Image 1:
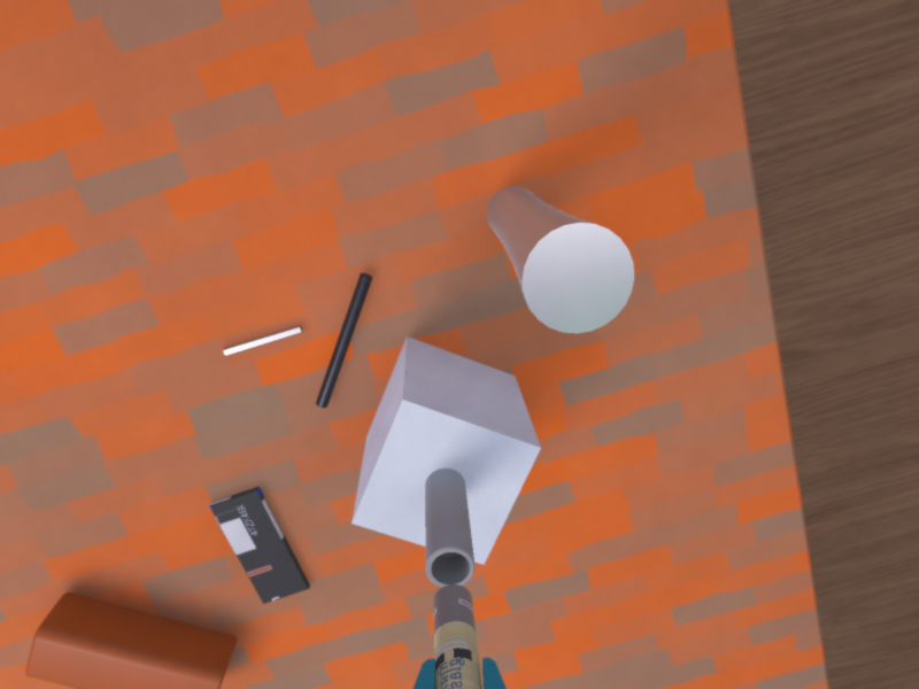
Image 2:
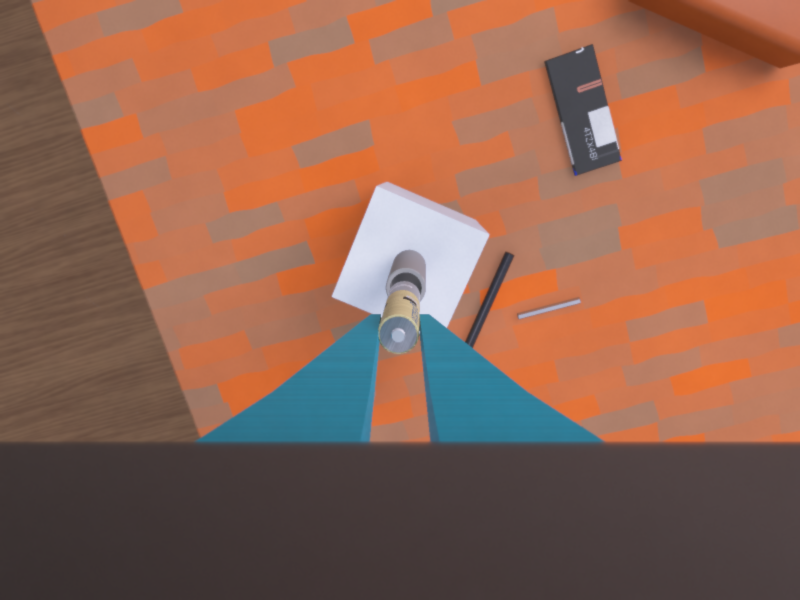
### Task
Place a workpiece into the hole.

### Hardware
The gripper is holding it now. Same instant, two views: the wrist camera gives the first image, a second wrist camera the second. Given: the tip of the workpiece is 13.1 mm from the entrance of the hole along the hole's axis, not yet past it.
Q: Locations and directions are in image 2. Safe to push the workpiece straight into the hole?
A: Yes. It's lined up and straight, so slide it straight in.
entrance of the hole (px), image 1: [450, 568]
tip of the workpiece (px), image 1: [452, 599]
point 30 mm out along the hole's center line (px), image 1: [455, 646]
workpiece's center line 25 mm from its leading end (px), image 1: [457, 672]
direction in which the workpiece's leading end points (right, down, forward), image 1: [-0.05, -0.32, 0.95]
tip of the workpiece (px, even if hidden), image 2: [404, 296]
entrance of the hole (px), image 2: [405, 288]
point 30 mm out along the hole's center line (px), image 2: [402, 308]
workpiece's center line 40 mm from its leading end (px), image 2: [398, 330]
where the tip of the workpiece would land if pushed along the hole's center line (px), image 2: [405, 288]
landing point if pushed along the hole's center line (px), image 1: [450, 568]
